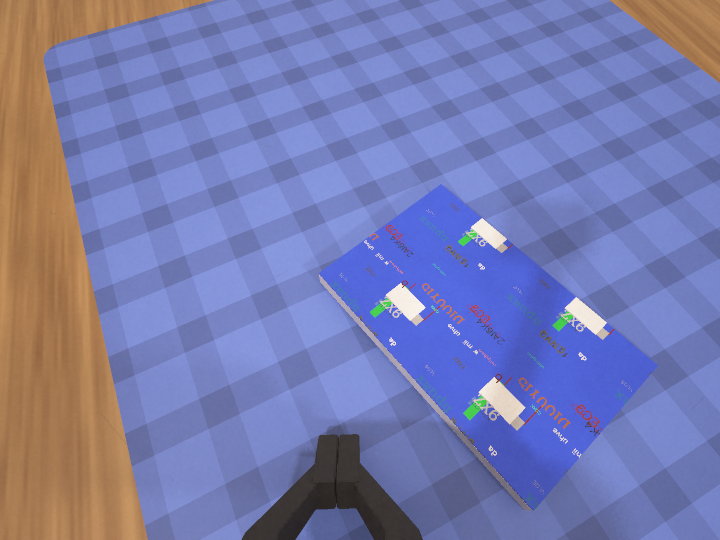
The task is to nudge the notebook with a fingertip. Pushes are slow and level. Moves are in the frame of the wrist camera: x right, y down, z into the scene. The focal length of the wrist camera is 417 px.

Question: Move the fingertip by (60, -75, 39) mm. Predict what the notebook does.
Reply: It slides, and turns clockwise by about 30° (seen from above).
